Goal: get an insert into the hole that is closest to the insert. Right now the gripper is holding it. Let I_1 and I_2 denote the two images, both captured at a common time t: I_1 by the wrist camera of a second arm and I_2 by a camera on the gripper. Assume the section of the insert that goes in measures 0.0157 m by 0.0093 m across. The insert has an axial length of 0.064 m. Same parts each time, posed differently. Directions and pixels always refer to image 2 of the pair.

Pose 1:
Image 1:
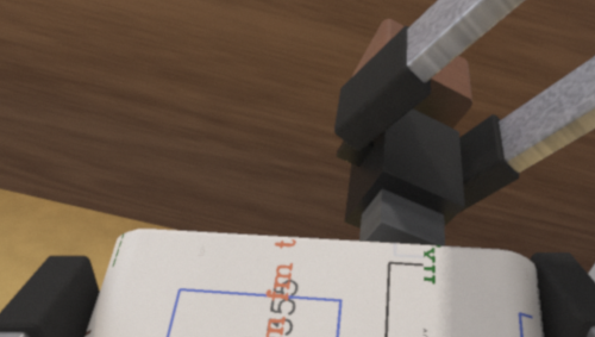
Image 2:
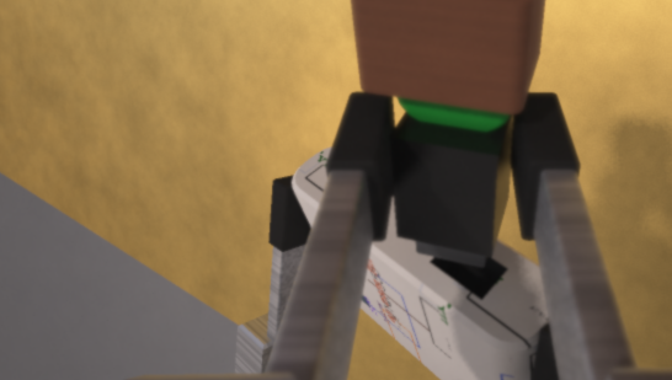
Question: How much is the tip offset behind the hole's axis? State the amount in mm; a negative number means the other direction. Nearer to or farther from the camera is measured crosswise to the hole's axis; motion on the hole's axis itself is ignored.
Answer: +2.5
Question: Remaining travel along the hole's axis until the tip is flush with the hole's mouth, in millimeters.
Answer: 5.0 mm

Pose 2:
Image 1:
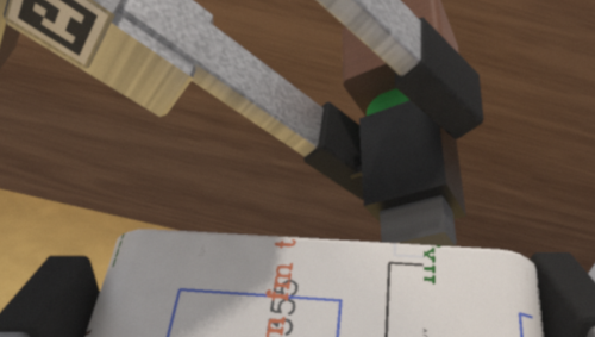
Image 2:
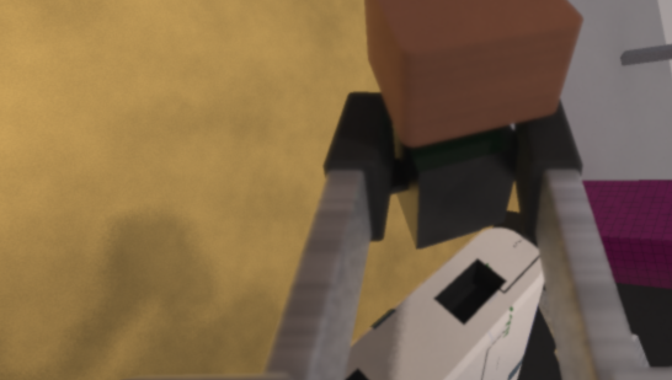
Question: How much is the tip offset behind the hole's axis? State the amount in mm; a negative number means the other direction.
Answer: +8.5
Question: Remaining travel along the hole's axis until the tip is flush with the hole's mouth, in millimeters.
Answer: 12.3 mm

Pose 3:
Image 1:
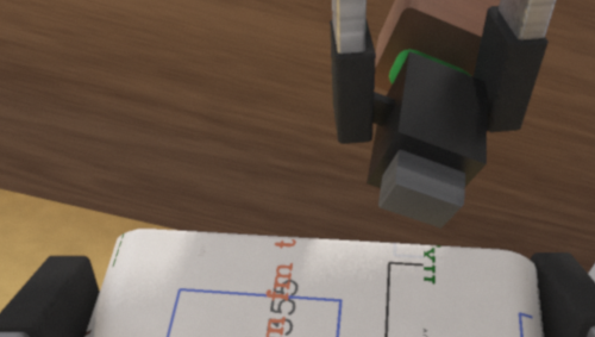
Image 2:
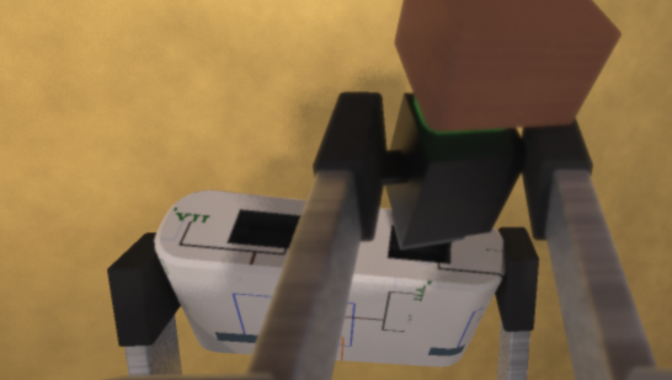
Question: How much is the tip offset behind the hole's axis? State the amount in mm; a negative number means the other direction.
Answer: -3.3
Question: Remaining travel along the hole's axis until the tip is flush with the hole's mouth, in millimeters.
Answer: 13.0 mm

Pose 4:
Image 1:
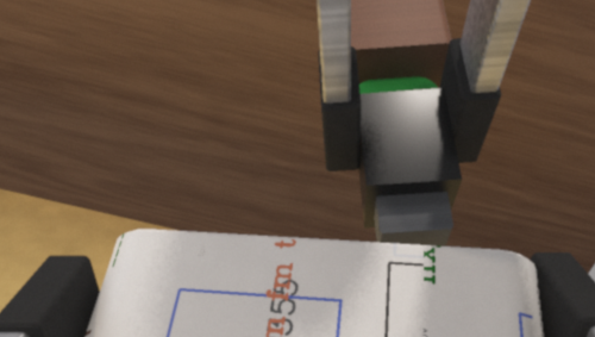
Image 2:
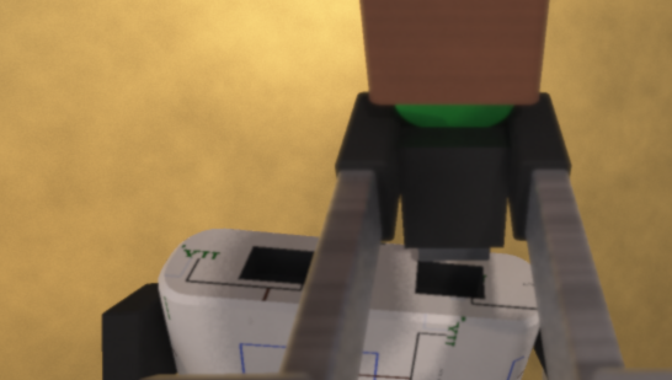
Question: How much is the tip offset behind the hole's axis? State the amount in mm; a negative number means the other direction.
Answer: +2.6
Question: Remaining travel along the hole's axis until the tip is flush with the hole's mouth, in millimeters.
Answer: 8.2 mm
